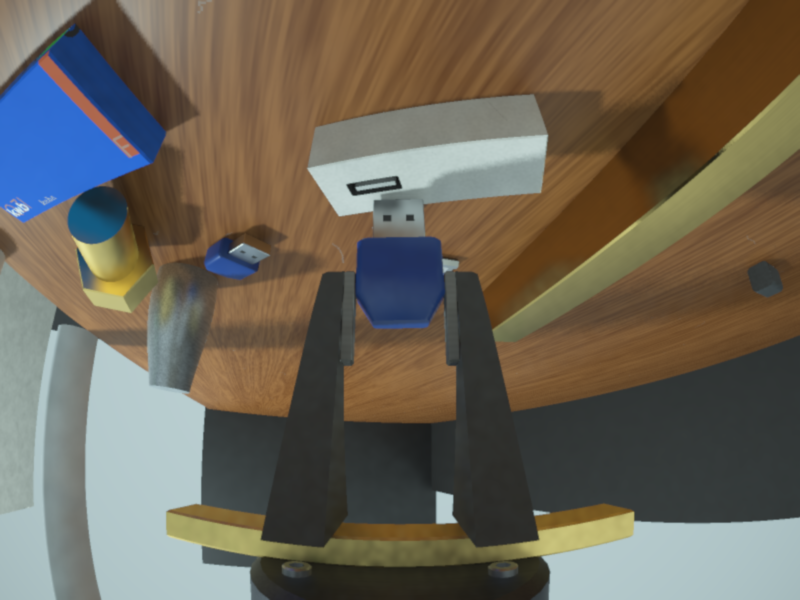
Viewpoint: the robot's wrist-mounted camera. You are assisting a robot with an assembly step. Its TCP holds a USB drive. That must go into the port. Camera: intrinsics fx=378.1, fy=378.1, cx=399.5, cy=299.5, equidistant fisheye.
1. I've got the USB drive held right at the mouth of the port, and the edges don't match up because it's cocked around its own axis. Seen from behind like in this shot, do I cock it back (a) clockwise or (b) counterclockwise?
b
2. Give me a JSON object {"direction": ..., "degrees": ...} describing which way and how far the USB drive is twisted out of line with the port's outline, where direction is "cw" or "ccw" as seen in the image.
{"direction": "cw", "degrees": 13}
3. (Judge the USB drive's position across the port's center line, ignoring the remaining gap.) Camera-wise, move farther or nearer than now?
Nearer
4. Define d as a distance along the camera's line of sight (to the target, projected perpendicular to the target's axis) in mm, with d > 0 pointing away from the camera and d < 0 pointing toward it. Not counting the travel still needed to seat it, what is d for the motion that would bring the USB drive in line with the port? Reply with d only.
-5.4
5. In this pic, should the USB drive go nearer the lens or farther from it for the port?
Nearer
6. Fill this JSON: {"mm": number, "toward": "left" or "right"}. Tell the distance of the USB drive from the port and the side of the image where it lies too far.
{"mm": 5.8, "toward": "right"}
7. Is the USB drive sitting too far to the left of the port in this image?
No
